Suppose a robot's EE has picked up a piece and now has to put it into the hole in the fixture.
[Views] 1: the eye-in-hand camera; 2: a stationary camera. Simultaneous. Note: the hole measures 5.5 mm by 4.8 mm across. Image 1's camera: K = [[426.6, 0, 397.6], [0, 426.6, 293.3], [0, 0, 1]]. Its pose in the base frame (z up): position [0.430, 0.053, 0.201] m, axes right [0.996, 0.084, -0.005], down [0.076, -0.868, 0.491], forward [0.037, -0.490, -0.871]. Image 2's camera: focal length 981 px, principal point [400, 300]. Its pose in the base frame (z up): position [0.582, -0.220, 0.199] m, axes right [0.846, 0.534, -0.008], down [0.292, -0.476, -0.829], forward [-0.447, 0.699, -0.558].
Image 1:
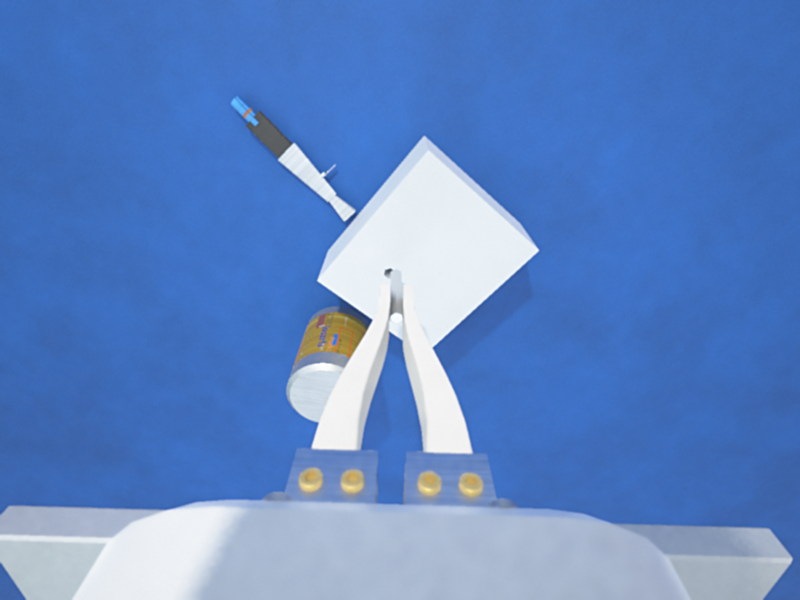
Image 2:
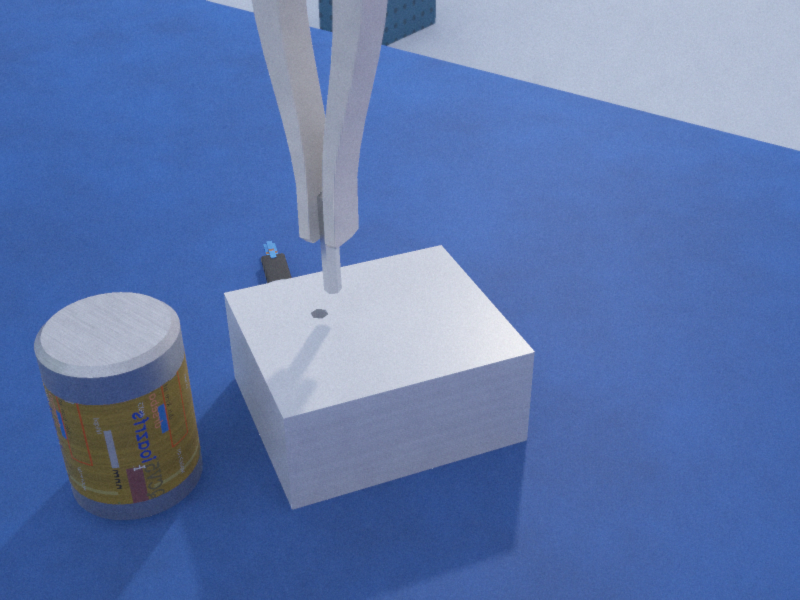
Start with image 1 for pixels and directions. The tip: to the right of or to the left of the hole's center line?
Right

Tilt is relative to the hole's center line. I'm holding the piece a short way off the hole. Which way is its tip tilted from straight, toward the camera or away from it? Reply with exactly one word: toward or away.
toward

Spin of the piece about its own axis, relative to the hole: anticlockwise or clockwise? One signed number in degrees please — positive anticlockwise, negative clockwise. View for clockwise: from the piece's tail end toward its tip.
16

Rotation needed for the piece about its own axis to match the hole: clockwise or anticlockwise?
Clockwise

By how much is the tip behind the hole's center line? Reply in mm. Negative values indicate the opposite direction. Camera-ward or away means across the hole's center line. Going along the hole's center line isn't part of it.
-4

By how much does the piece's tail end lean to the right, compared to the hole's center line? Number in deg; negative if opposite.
1
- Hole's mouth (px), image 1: [389, 273]
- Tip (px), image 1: [396, 273]
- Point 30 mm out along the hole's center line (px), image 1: [387, 309]
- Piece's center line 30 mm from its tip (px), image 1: [396, 314]
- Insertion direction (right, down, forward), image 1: [0.00, -0.49, 0.87]
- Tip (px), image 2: [333, 290]
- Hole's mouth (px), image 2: [319, 313]
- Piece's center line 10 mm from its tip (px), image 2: [331, 261]
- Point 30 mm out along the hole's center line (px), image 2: [313, 225]
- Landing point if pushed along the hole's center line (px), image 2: [334, 310]
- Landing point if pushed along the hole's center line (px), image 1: [396, 266]
